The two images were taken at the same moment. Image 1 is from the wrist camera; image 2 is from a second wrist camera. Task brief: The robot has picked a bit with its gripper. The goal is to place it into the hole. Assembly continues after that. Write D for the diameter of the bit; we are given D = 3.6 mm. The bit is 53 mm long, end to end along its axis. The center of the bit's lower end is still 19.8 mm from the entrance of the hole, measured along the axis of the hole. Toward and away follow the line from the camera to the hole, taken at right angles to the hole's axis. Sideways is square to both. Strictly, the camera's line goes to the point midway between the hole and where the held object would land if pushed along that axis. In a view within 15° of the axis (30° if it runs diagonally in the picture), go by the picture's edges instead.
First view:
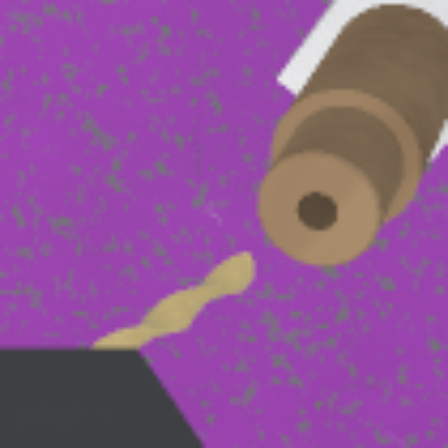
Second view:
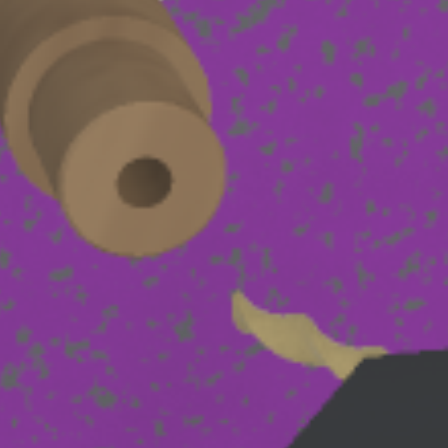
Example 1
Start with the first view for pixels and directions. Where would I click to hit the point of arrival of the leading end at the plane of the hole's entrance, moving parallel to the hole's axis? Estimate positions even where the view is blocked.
[294, 187]
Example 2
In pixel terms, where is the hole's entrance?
[317, 211]
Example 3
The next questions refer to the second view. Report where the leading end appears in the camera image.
[240, 312]
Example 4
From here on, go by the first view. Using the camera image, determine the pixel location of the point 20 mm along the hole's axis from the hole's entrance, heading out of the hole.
[272, 294]
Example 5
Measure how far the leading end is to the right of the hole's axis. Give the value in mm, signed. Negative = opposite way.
-3.5
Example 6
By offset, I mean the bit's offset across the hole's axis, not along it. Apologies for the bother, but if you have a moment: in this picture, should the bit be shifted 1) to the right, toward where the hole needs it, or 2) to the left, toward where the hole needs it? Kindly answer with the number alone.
1
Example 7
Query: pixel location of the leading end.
[247, 267]
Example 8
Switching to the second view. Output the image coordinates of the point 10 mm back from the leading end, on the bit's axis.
[322, 348]
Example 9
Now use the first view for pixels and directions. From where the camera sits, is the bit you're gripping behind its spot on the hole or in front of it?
In front
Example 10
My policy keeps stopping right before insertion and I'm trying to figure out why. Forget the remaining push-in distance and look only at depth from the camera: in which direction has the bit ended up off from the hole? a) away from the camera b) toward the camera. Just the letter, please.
b
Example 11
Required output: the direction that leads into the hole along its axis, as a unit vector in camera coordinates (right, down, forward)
[0.33, -0.47, 0.82]
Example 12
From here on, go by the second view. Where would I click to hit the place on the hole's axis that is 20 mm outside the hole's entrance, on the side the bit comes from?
[201, 293]
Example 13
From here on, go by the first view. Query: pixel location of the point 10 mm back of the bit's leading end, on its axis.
[183, 308]
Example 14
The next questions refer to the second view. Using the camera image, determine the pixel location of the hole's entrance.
[144, 182]
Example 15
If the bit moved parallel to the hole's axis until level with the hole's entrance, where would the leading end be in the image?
[181, 202]
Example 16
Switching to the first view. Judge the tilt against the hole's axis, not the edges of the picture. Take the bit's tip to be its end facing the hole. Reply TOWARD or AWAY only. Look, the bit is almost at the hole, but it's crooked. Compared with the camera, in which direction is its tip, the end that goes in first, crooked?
TOWARD
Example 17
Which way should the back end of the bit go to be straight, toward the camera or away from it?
Toward the camera, by 13°.
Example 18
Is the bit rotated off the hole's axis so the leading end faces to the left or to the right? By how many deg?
20° right
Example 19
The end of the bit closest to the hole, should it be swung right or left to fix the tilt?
It should be swung left.
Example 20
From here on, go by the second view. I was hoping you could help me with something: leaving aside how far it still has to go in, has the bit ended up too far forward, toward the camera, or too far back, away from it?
back
